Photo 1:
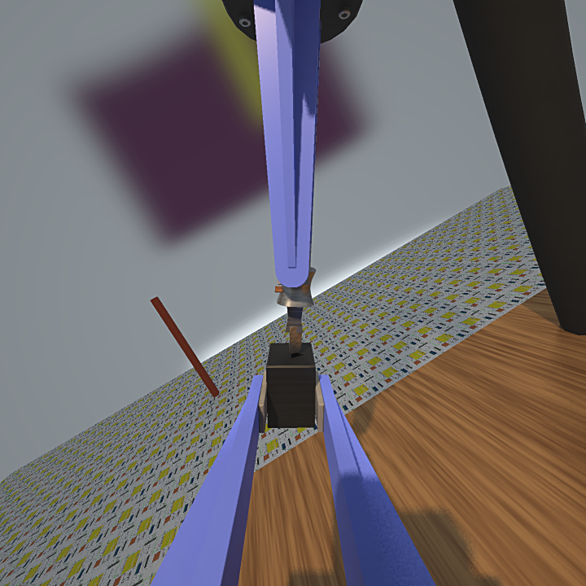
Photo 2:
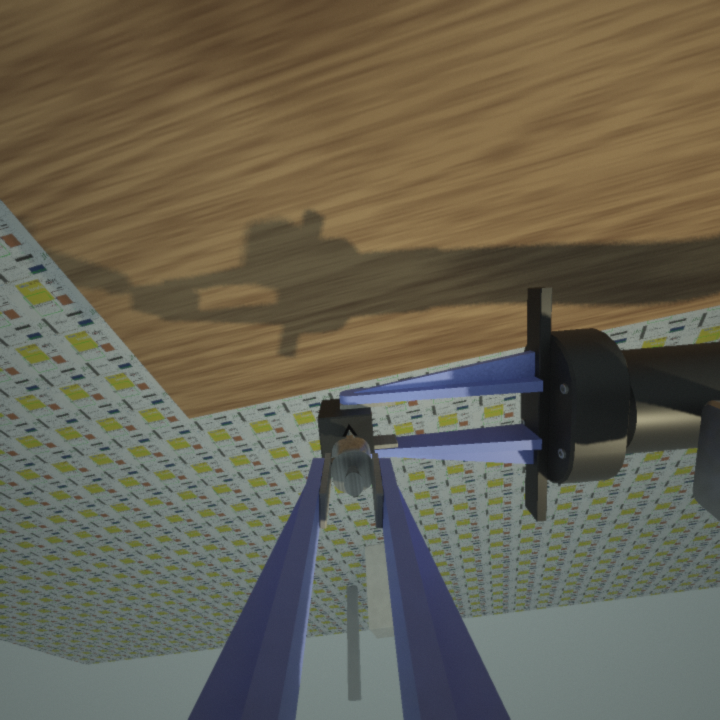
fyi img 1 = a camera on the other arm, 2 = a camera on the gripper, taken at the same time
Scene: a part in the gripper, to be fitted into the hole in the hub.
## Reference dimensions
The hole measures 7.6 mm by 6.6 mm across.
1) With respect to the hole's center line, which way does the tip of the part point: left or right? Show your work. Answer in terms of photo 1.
Tip at (292, 352)
30 mm back along its center line: (295, 290)
If it were straight, that would be at (292, 290)
The difference has a component of 3.3 px right
At about 2.23 px/mm, that's 3.3 / 2.23 = 1.5 mm
Its rear end leans asin(1.5 / 30) = 3° that way, so its tip points left
So: left
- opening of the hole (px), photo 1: (295, 354)
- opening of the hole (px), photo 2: (349, 432)
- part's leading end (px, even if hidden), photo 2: (349, 435)
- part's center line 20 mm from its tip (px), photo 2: (351, 451)
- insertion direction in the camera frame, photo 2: [-0.03, -0.20, 0.98]
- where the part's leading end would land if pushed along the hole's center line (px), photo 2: (349, 434)
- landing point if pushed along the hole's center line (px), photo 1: (292, 354)
